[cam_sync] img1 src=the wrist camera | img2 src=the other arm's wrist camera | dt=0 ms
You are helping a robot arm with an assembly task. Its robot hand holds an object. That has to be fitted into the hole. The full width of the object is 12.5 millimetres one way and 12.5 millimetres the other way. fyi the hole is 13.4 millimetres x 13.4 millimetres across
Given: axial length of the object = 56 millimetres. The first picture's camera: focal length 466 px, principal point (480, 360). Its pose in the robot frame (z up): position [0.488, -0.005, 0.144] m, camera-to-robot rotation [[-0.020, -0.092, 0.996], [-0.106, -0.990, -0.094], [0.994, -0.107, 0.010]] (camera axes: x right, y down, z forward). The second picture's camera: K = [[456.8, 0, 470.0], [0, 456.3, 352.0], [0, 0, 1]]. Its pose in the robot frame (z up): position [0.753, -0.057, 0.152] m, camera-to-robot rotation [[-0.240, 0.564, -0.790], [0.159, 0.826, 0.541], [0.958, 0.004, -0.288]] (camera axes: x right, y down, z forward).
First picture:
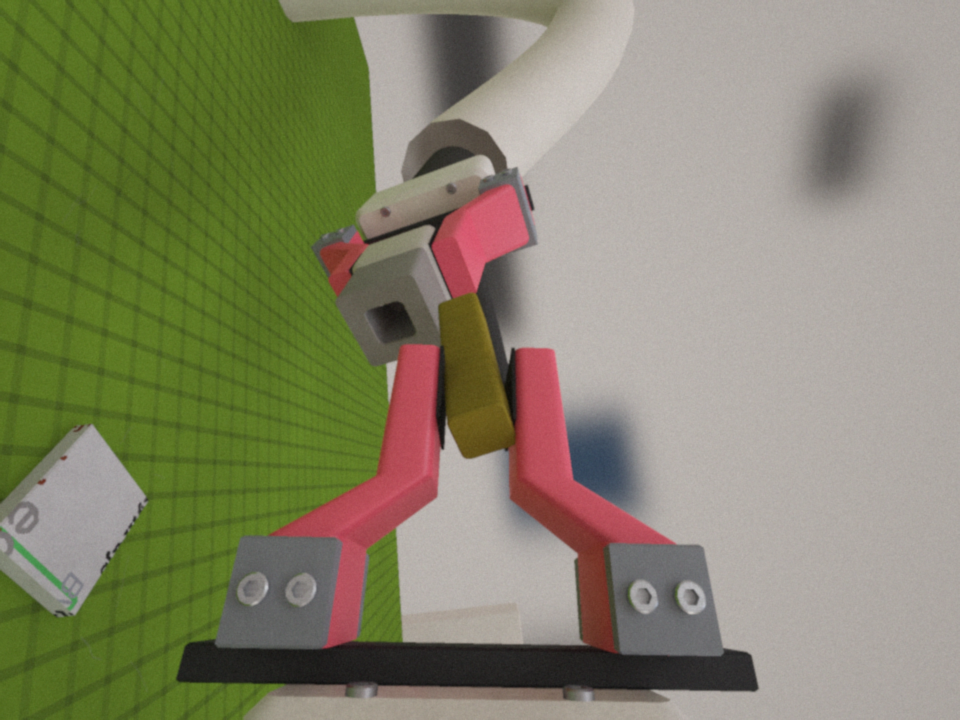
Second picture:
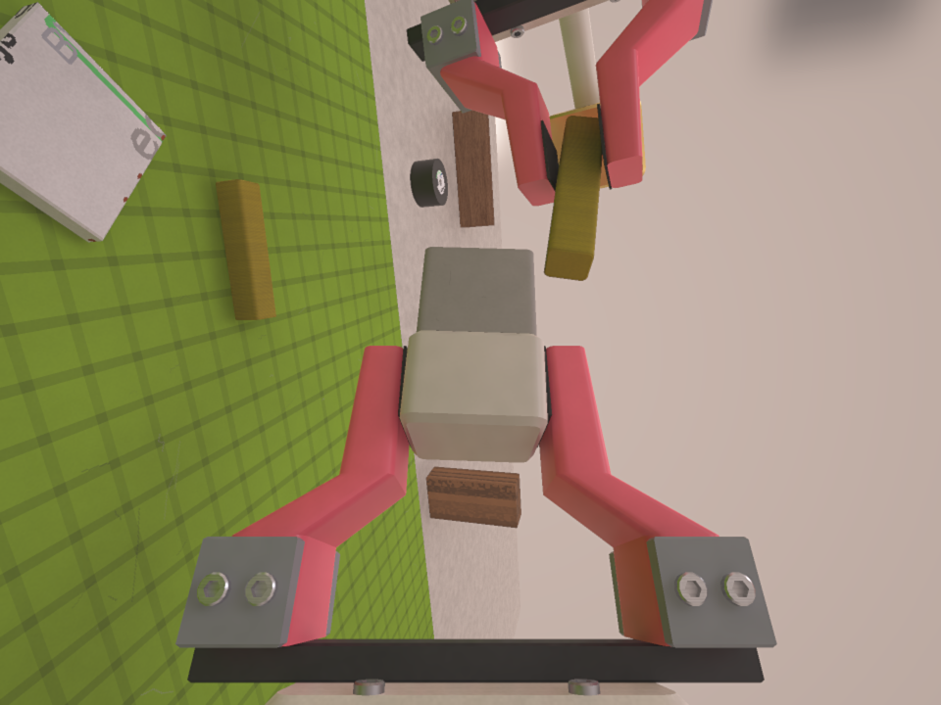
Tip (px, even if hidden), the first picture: (462, 314)
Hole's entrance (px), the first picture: (390, 323)
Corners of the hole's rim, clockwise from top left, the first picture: (363, 312), (400, 300), (417, 334), (381, 345)
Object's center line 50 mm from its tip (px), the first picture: (480, 415)
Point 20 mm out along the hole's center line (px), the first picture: (377, 356)
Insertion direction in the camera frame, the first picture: [0.04, -0.55, 0.84]
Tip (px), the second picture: (567, 266)
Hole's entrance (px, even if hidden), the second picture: (478, 281)
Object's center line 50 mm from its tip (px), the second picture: (581, 145)
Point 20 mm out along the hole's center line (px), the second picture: (480, 228)
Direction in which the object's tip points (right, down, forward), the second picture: [-0.19, 0.88, -0.45]
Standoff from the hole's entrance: 4.8 mm
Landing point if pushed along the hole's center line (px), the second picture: (569, 280)
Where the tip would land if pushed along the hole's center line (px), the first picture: (463, 307)

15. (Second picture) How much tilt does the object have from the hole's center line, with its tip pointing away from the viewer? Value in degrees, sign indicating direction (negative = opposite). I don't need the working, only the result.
1

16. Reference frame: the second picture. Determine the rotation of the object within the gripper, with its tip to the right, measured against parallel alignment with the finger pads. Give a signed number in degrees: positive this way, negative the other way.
-6

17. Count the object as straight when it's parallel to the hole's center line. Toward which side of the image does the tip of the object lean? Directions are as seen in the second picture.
Left

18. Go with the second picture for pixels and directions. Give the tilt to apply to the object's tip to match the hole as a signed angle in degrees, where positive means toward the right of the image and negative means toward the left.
+9°

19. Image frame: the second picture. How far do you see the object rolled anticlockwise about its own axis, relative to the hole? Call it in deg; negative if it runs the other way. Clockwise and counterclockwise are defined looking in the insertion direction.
-2

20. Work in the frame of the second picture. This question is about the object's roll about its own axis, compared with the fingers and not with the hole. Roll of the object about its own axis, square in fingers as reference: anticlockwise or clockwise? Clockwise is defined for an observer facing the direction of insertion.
Anticlockwise

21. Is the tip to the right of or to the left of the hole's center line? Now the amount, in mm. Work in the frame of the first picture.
Right, 20.8 mm

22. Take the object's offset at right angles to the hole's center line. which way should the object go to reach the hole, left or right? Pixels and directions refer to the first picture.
left
